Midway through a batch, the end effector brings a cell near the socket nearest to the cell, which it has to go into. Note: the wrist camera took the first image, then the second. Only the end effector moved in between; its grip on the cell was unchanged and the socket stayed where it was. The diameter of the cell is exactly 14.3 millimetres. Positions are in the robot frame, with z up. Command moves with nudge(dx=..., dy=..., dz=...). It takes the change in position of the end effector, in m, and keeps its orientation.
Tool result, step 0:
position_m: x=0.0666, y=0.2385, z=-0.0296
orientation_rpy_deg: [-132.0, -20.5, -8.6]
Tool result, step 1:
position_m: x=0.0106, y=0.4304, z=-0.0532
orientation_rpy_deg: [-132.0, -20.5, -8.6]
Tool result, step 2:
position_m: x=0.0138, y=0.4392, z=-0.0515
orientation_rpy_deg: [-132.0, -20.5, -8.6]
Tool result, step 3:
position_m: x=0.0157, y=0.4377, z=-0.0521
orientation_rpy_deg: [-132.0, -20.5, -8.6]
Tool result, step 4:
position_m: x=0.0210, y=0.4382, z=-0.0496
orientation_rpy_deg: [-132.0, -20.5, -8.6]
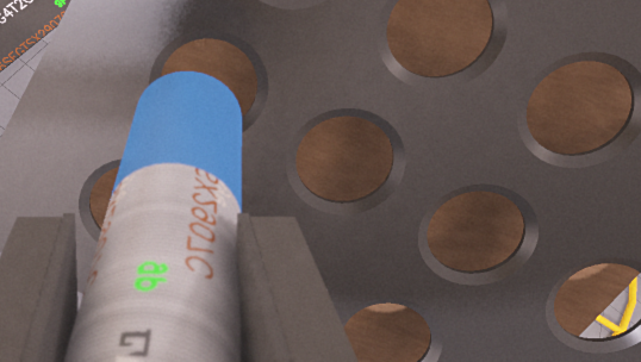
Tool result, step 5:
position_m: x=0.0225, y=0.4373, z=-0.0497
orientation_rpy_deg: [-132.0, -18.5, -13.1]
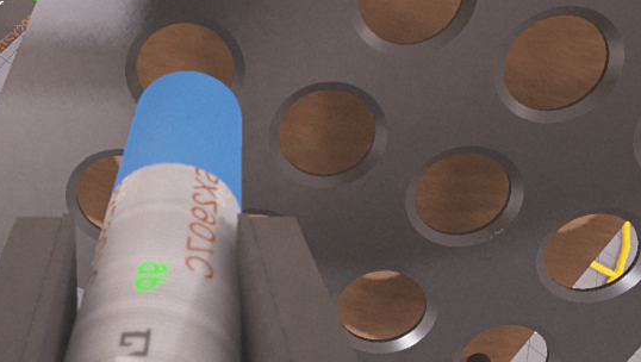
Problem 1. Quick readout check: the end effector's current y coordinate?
0.4373 m

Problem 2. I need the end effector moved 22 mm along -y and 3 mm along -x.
nudge(dx=-0.0030, dy=-0.0220, dz=0.0000)

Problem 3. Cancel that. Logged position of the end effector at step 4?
x=0.0210, y=0.4382, z=-0.0496
